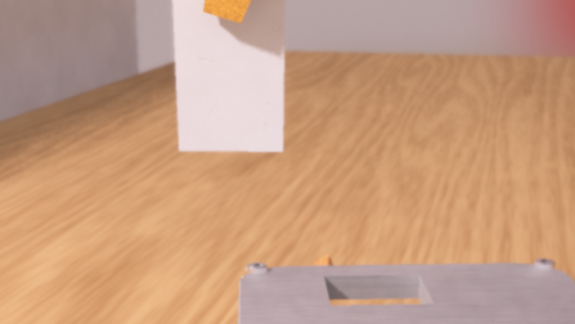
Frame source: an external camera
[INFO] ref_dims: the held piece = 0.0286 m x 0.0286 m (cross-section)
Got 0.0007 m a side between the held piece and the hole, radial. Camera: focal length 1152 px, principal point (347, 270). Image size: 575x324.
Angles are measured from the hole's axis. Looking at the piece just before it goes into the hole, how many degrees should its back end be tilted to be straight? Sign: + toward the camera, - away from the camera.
-18°

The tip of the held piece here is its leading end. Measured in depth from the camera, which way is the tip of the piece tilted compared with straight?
Away from the camera

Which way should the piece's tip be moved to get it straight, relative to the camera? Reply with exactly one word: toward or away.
toward

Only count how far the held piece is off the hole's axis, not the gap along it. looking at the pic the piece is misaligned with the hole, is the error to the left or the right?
to the left
